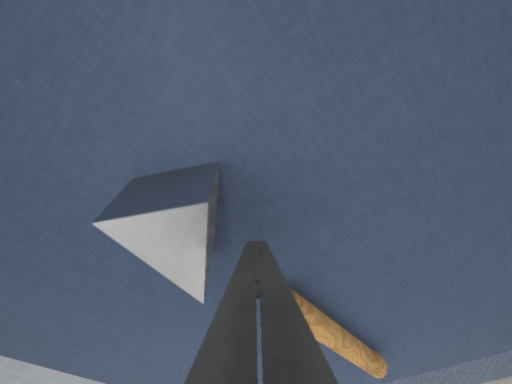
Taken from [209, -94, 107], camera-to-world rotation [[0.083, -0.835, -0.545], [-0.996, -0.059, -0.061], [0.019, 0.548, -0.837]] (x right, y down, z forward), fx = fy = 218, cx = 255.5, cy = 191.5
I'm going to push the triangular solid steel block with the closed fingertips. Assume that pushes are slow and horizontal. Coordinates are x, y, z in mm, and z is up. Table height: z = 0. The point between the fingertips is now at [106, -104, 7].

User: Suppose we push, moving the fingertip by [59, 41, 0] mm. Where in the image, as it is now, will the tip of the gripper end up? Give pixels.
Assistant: [181, 153]

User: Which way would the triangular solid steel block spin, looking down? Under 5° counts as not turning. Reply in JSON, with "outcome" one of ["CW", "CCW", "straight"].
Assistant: {"outcome": "CCW"}

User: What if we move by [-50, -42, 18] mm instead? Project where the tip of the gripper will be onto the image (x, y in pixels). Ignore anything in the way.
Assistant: [309, 313]
